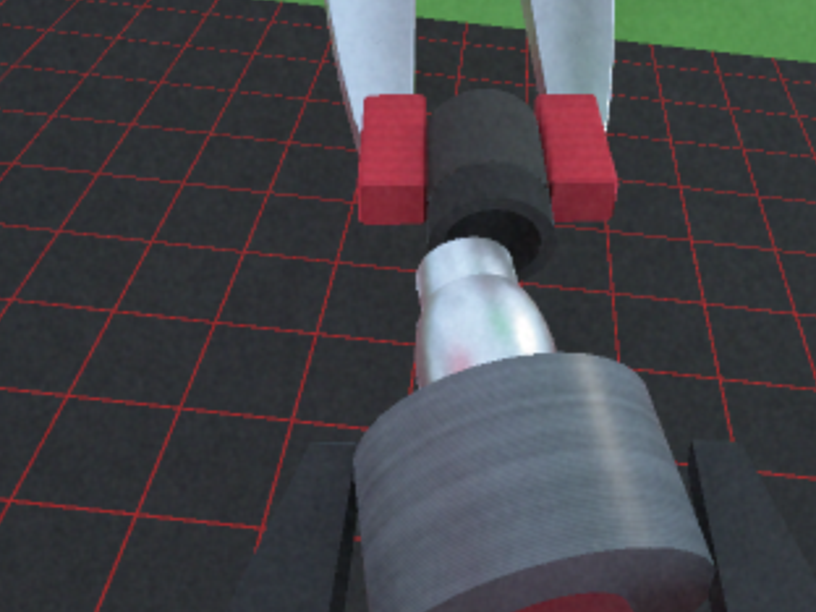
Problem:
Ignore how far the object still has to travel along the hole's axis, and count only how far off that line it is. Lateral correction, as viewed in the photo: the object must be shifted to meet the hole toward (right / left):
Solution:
Right

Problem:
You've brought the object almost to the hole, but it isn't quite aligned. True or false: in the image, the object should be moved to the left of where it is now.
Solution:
False

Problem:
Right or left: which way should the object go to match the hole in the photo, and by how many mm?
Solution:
Right, 4 mm

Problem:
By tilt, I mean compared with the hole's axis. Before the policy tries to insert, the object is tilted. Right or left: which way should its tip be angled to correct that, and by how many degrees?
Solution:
Right, 9 degrees

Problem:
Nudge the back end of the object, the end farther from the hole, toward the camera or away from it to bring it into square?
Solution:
Toward the camera
